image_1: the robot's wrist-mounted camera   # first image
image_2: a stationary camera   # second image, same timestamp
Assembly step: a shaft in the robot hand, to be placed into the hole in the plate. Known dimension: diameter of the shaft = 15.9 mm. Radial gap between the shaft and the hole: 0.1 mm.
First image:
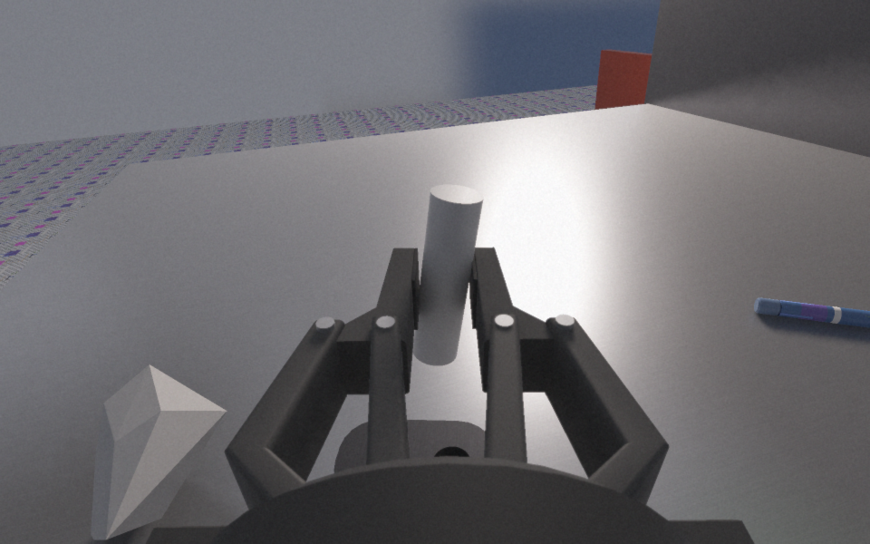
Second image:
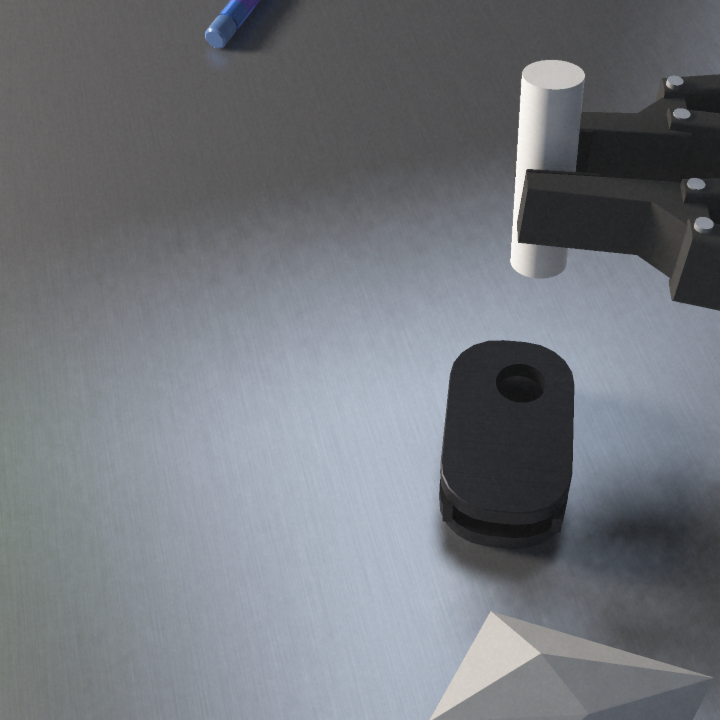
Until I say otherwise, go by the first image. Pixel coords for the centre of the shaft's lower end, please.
(434, 351)
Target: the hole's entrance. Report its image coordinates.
(451, 462)
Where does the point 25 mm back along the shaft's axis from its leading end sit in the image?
(443, 291)
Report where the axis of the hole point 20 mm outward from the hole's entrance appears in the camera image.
(449, 428)
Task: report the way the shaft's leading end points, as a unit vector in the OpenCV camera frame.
[-0.12, 0.87, 0.49]
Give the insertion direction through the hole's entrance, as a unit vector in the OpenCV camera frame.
[0.05, 0.86, 0.50]
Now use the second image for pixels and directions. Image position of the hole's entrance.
(520, 383)
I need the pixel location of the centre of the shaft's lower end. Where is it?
(538, 261)
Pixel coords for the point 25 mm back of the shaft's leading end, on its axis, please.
(544, 187)
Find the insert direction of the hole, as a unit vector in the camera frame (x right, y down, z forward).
[0.02, 0.65, 0.76]
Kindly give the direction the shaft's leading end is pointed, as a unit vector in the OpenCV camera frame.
[0.03, 0.77, 0.64]
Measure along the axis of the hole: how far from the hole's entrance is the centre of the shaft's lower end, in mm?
59.5 mm
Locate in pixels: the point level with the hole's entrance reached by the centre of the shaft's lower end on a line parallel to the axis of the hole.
(522, 392)
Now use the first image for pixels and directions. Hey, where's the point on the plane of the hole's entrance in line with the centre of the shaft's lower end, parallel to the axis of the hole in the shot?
(442, 463)
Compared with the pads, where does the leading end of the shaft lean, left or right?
left
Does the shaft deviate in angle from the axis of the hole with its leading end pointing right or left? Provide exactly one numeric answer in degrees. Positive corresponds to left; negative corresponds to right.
9.7
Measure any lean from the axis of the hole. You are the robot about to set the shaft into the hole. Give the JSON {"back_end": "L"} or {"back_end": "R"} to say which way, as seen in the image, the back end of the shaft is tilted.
{"back_end": "R"}
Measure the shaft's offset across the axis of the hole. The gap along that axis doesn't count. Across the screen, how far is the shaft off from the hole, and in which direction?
3.7 mm to the left
